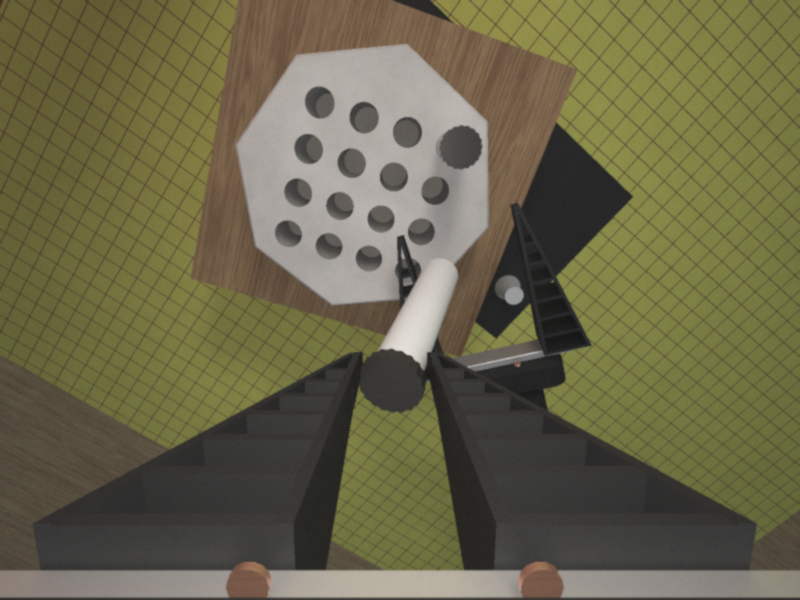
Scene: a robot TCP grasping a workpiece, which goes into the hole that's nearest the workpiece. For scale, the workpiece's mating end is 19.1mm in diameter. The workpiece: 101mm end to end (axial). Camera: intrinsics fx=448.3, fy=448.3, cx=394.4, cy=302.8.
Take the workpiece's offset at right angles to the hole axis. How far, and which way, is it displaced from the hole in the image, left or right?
5.5 mm right
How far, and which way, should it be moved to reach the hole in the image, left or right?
5.5 mm left
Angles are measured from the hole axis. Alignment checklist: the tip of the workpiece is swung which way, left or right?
right
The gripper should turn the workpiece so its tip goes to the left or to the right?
So the tip goes to the left.
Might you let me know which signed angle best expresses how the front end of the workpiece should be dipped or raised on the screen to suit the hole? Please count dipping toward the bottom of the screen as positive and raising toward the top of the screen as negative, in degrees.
+7°
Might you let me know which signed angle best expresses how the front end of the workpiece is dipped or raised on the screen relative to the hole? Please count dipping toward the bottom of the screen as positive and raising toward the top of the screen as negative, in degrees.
-7°
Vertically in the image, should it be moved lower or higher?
Higher
